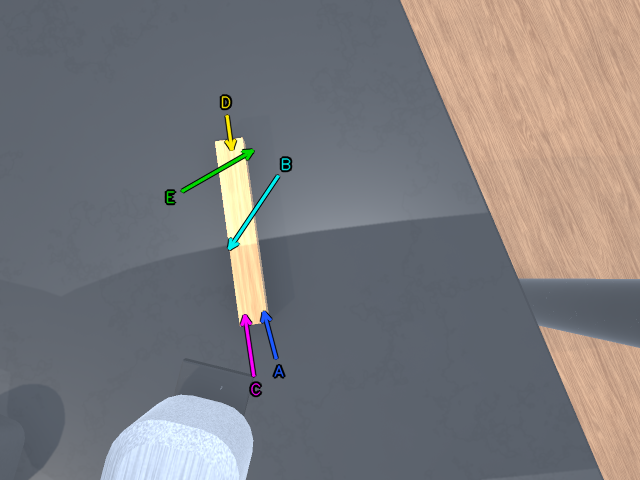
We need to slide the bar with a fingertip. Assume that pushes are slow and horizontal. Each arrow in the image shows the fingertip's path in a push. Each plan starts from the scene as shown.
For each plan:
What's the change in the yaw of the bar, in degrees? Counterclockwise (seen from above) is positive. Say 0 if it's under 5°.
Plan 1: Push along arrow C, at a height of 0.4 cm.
0
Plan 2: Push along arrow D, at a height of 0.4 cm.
0
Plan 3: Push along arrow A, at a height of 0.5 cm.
0
